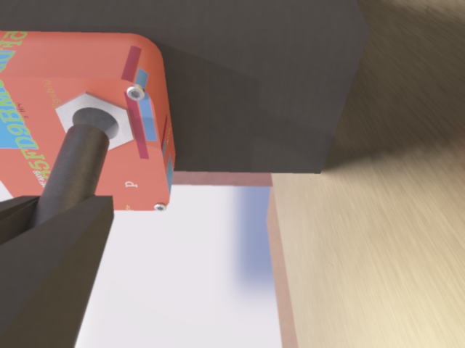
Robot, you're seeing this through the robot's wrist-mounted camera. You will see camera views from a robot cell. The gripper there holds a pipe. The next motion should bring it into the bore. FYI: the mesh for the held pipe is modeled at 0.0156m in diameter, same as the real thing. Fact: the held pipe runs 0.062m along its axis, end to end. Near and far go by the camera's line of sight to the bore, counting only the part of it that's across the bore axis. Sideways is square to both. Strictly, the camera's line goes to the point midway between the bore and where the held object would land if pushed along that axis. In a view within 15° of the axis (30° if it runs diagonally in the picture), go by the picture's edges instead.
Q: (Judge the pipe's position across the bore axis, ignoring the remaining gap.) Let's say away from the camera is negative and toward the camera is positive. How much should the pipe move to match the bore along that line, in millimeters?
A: -3.9 mm

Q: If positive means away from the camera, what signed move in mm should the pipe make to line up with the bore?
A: +3.9 mm

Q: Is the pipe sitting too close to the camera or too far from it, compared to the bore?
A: Too close

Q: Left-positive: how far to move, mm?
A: -1.0 mm

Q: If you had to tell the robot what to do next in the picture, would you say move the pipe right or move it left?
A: I'd say move it right.
